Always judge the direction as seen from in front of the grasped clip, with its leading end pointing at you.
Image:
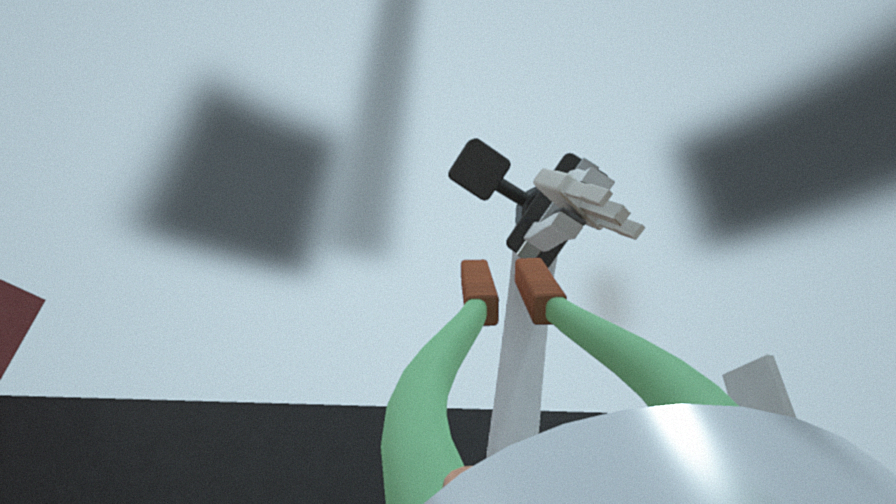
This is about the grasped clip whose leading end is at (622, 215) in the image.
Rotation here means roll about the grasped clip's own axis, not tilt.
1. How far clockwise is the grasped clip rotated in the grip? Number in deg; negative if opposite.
5
